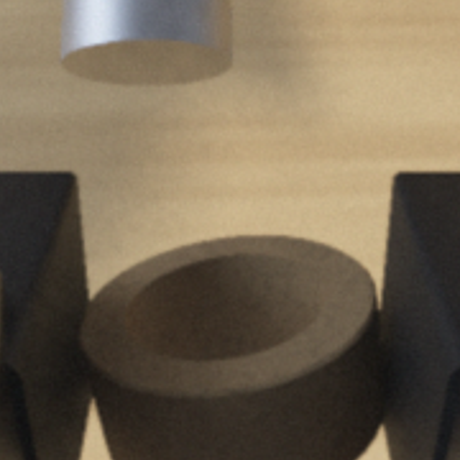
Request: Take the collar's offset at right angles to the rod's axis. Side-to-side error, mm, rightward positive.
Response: 6.2 mm

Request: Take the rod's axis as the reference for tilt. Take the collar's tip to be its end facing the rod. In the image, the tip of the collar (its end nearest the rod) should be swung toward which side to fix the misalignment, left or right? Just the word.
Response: right

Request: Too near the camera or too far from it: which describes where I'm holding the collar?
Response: Too far from it.

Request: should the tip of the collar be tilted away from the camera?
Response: yes

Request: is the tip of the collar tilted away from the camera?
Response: no

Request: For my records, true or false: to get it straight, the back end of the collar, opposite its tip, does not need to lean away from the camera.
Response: True
